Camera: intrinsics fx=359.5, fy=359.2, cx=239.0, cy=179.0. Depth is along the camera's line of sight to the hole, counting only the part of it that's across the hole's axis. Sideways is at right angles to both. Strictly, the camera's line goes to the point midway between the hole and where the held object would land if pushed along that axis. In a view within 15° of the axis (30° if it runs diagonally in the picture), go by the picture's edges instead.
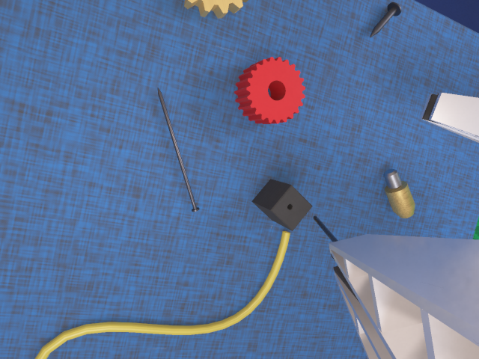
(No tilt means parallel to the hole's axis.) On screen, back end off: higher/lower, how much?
Lower, 9°
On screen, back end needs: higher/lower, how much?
Higher, 9°
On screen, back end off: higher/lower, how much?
Lower, 9°
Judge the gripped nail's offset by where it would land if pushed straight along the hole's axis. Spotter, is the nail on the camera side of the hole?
No
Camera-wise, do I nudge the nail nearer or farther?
nearer
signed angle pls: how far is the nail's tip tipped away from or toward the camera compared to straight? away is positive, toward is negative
+17°
